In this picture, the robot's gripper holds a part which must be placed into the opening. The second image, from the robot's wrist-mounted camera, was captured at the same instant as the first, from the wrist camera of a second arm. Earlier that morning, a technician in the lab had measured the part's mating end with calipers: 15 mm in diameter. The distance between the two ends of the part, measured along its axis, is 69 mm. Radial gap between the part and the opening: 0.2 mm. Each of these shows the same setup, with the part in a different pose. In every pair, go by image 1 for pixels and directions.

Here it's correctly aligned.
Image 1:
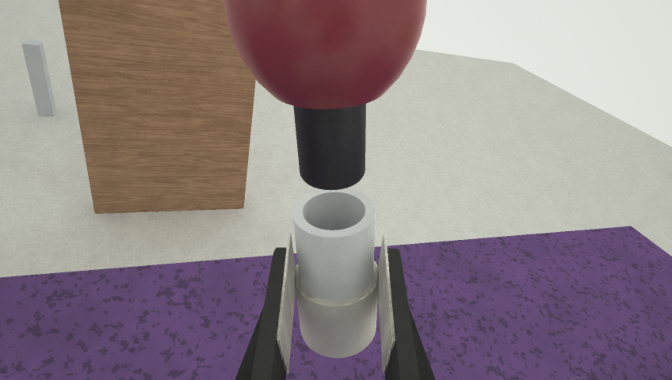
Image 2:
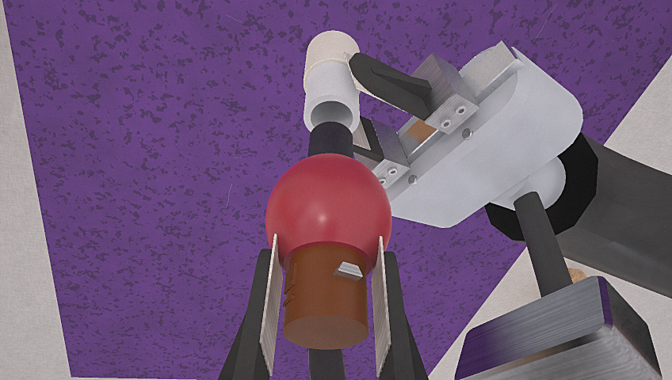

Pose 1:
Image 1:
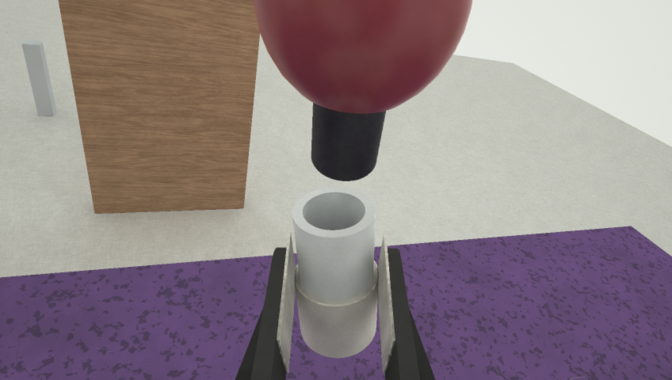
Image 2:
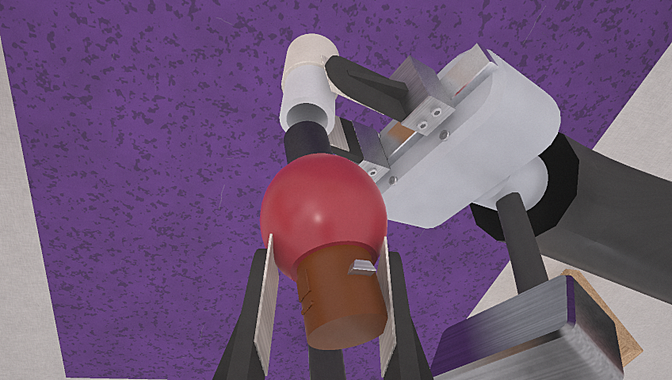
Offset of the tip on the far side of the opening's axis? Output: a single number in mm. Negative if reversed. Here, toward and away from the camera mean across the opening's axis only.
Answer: 1
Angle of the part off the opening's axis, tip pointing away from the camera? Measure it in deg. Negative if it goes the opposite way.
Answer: 11
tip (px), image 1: [343, 159]
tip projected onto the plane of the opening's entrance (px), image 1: [344, 206]

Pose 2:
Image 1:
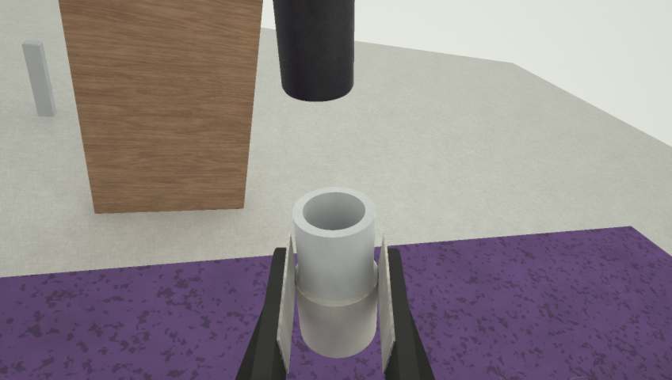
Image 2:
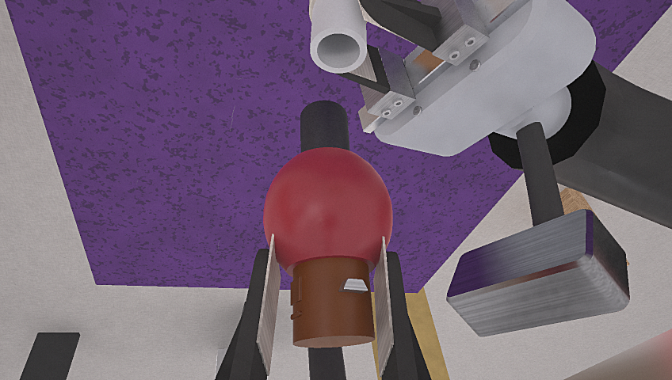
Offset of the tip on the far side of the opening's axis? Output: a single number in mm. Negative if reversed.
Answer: 4
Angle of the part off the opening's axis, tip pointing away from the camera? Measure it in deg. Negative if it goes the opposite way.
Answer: 4
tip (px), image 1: [318, 86]
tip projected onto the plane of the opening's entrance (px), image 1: [324, 201]

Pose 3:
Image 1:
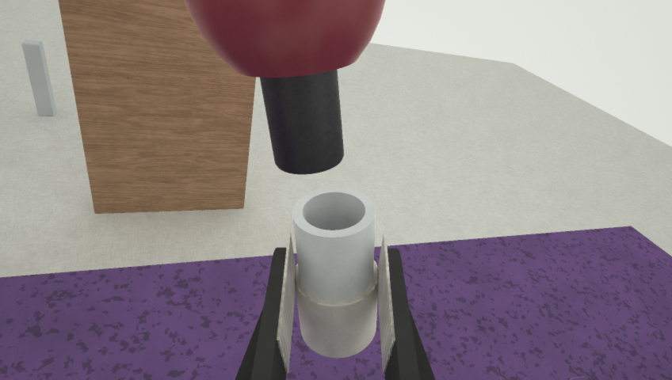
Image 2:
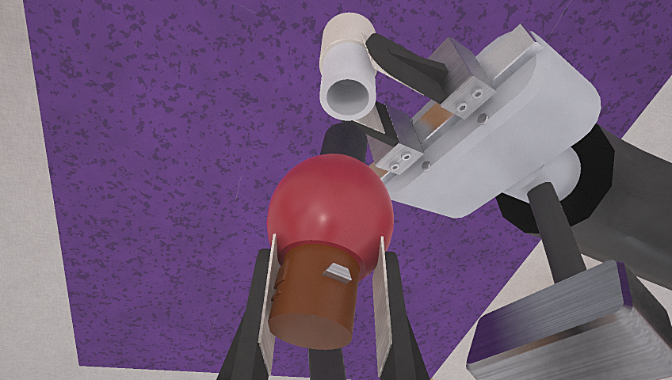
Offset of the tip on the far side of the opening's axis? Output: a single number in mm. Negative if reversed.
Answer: -3
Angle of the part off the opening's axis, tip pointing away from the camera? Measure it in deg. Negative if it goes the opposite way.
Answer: -5
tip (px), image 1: [309, 159]
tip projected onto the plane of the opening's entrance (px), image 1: [314, 218]

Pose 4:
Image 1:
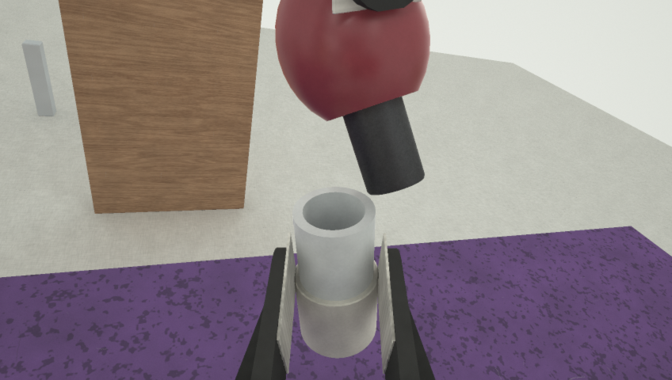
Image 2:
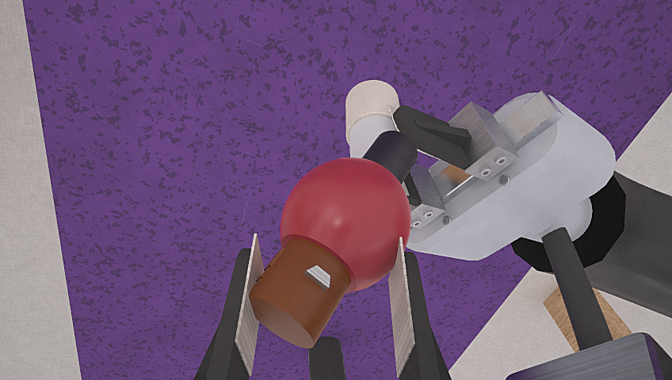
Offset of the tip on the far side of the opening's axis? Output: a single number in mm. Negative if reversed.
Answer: 6
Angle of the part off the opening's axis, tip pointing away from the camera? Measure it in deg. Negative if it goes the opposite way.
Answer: -23
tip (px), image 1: [396, 185]
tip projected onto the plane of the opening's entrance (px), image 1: [395, 196]
